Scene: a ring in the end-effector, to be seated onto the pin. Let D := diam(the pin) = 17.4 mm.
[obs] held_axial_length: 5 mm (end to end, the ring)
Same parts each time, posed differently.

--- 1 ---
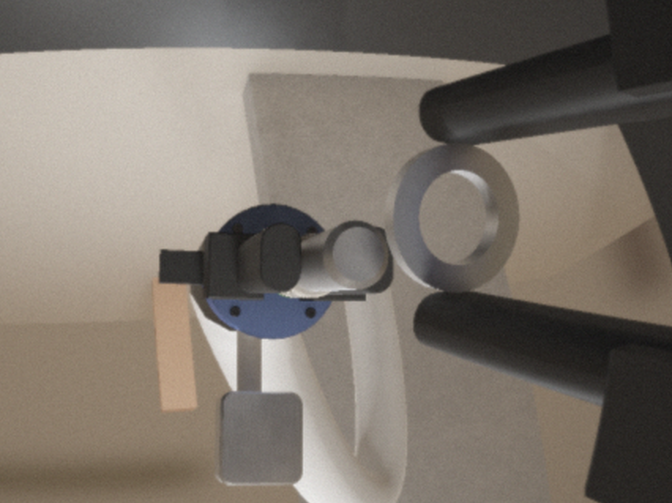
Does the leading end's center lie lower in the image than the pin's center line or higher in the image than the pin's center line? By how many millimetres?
2.4 mm higher

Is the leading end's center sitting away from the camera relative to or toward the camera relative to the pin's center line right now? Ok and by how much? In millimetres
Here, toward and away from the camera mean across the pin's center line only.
17.6 mm away

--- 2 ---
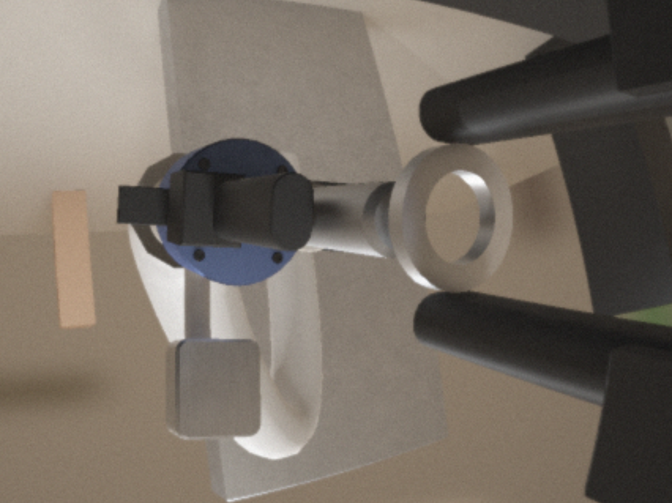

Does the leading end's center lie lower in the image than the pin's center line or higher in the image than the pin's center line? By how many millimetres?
0.8 mm higher

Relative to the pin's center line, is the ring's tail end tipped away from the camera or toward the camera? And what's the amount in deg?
0°

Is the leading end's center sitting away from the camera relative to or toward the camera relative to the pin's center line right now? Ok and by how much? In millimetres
11.0 mm away

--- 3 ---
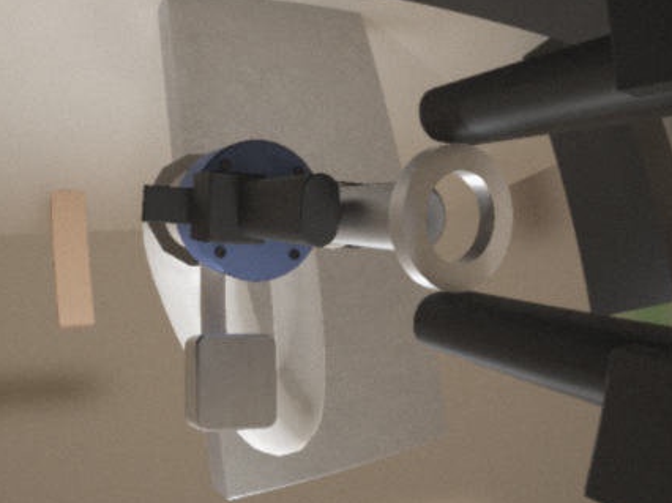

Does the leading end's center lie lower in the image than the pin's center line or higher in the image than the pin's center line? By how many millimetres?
0.0 mm

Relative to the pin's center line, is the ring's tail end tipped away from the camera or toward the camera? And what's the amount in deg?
0°

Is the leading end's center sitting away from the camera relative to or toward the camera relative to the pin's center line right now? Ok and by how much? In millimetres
0.0 mm

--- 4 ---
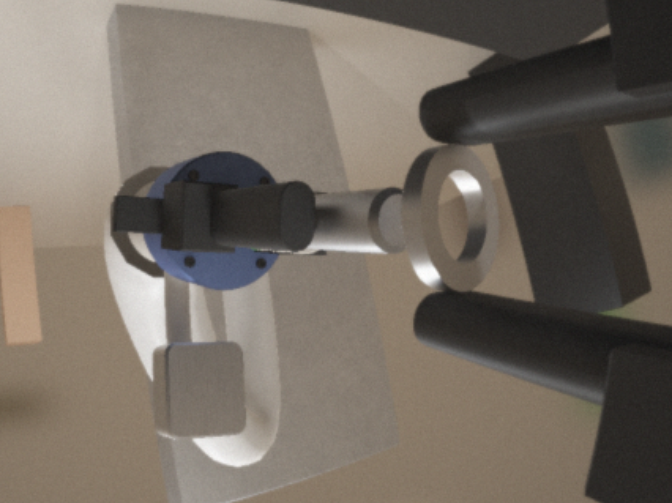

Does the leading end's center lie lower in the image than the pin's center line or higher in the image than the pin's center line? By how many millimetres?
0.2 mm higher

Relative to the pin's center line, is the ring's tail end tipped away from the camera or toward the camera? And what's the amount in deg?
11° away

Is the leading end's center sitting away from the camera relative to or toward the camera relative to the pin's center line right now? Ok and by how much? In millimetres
2.4 mm toward

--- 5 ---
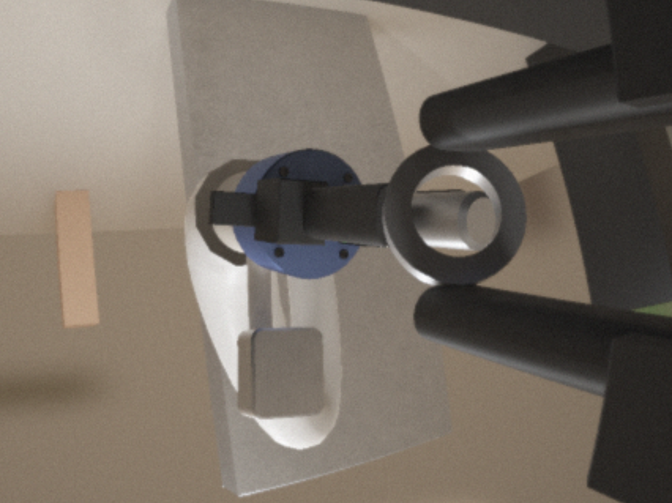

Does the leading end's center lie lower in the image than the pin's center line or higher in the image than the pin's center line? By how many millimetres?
0.7 mm higher

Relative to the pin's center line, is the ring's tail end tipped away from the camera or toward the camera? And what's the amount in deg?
29° toward

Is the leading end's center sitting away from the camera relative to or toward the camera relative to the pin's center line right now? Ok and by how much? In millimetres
29.3 mm toward

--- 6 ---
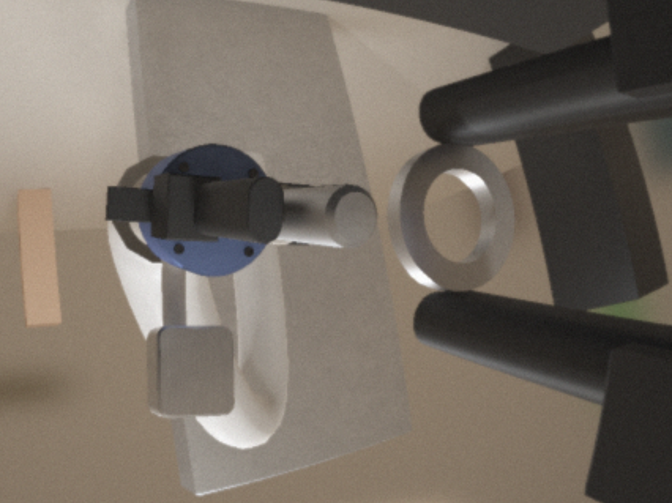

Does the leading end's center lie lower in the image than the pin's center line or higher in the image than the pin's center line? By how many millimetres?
0.2 mm higher

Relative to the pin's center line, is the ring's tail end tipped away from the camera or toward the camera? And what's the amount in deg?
7° toward

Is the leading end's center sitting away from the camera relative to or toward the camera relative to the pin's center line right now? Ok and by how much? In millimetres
5.0 mm away

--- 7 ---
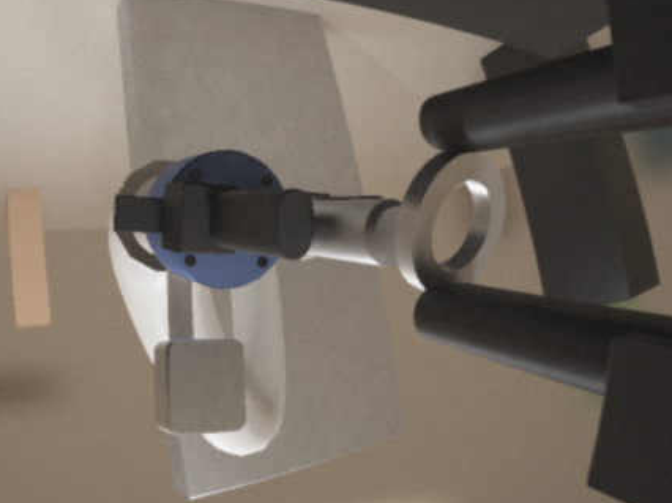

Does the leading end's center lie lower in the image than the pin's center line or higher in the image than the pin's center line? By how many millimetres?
3.6 mm higher

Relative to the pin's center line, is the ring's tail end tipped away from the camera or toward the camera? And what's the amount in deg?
7° away

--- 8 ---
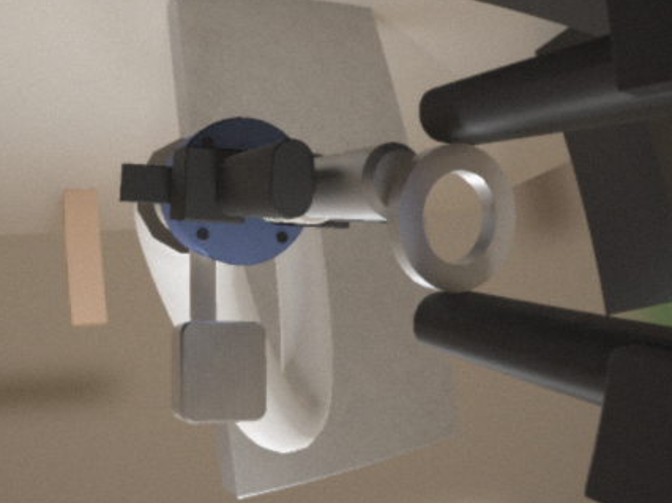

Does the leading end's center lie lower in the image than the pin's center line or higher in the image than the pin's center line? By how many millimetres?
8.4 mm lower

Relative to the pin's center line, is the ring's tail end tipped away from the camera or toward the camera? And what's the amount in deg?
3° toward

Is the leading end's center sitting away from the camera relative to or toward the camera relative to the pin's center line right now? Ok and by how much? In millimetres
12.3 mm away
